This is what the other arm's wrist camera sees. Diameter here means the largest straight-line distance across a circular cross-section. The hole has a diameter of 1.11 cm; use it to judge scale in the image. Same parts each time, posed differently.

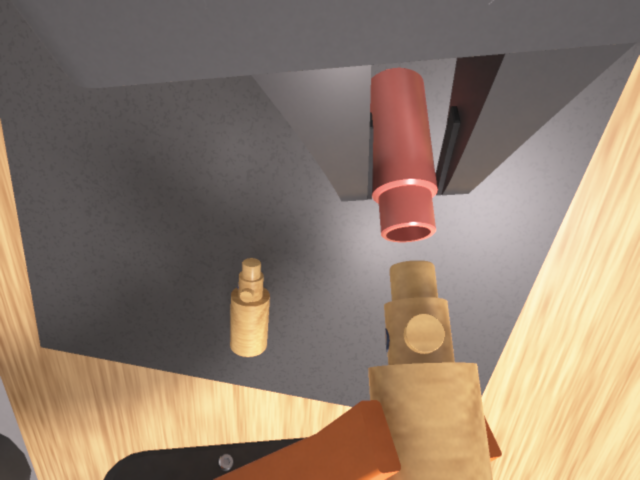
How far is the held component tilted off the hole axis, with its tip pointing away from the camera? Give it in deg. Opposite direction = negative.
0.0
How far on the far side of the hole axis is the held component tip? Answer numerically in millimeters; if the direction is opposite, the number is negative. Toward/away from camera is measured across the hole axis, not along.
0.0
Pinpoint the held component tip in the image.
(411, 266)
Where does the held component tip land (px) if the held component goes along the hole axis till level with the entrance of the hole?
(408, 234)

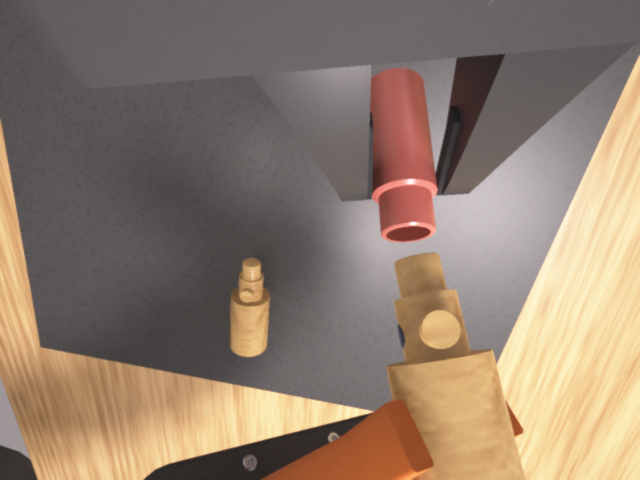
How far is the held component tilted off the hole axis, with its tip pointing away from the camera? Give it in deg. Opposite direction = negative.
-6.6
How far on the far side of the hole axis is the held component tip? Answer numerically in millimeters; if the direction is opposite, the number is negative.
-1.5
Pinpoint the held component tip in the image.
(416, 258)
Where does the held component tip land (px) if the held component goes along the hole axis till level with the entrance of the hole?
(413, 231)

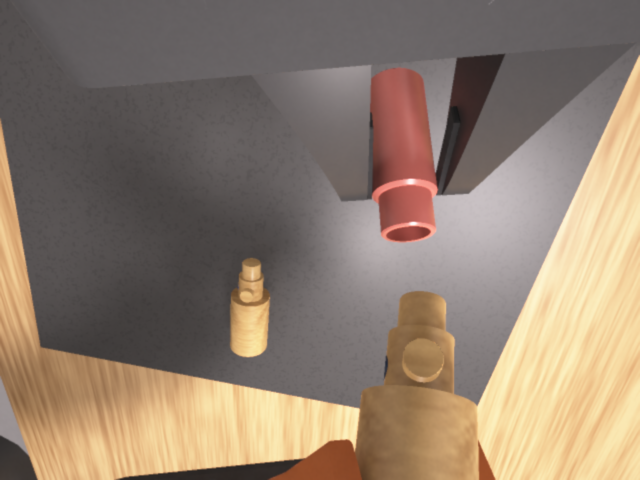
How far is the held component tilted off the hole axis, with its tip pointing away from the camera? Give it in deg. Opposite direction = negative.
14.2
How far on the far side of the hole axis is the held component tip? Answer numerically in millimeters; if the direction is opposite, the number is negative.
1.6
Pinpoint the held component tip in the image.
(422, 300)
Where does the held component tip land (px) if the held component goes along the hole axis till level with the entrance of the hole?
(415, 235)

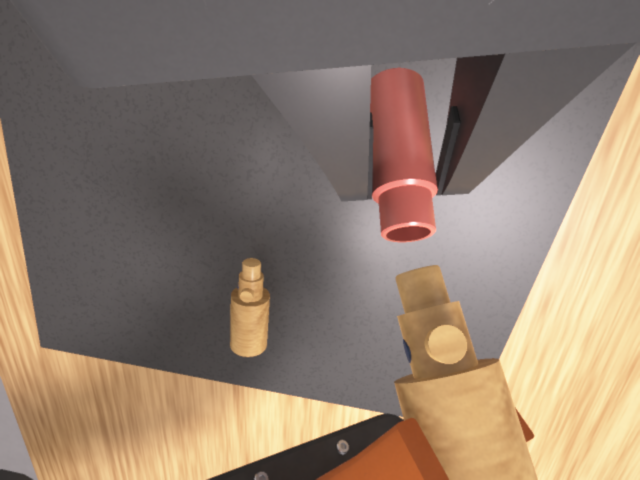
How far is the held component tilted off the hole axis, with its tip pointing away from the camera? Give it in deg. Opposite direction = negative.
-7.9
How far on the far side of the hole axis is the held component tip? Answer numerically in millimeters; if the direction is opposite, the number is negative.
-1.0
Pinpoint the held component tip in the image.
(416, 271)
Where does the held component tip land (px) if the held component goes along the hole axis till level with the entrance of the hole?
(412, 232)

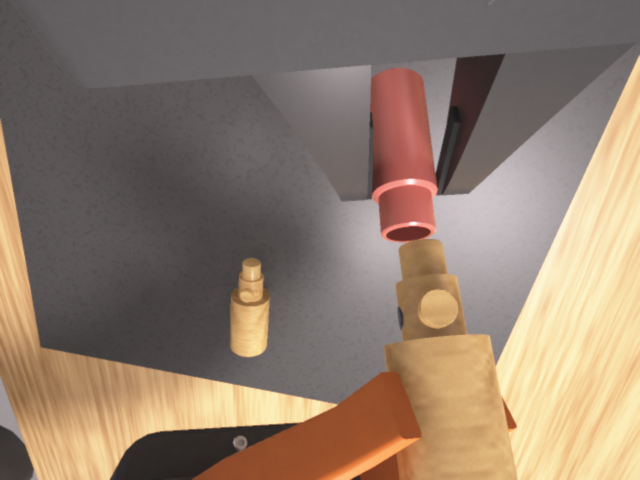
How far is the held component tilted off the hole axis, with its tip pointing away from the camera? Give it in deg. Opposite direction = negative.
-1.2
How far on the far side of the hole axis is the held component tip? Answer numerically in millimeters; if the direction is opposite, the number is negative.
1.2
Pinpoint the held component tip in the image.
(420, 245)
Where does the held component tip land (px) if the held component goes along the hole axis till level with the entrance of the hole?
(418, 234)
